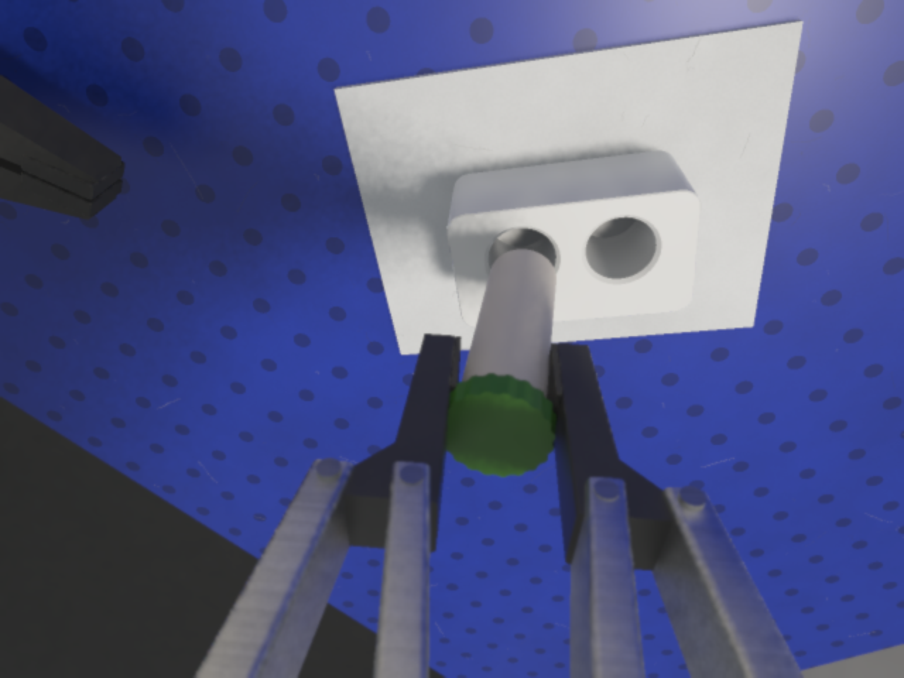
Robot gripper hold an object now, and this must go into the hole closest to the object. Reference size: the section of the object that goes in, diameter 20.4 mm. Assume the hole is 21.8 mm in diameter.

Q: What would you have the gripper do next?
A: Swing the object's rear end 6 degrees right, pivoting on its tip. Then guide it straight in.

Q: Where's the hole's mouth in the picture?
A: [522, 260]

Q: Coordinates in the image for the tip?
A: [522, 277]

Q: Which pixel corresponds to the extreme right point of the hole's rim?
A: [556, 258]

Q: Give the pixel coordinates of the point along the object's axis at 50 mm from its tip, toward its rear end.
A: [505, 382]

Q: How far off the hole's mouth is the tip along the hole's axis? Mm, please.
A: 10.4 mm

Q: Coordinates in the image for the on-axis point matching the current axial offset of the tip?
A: [522, 277]

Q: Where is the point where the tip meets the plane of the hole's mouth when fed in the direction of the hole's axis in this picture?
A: [522, 260]
